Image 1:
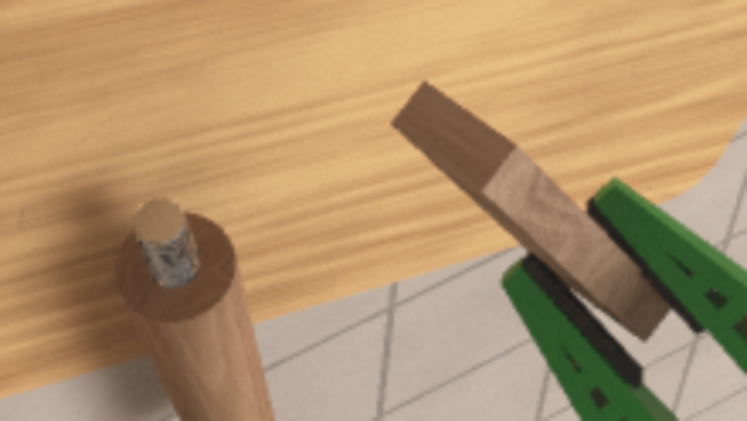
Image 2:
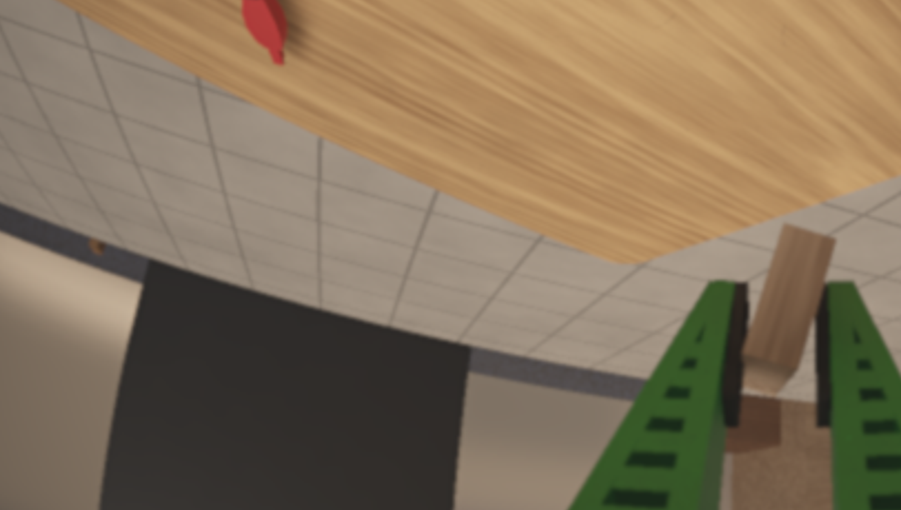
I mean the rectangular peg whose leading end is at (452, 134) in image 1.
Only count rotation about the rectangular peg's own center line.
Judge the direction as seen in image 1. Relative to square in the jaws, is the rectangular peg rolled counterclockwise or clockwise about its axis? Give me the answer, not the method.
counterclockwise

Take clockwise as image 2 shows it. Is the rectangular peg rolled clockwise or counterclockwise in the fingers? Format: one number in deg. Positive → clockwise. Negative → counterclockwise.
16

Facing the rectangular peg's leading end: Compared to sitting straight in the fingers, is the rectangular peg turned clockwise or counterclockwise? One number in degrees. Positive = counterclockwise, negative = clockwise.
16

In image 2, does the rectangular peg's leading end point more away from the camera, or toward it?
away

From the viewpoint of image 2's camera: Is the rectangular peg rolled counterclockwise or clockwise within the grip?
clockwise
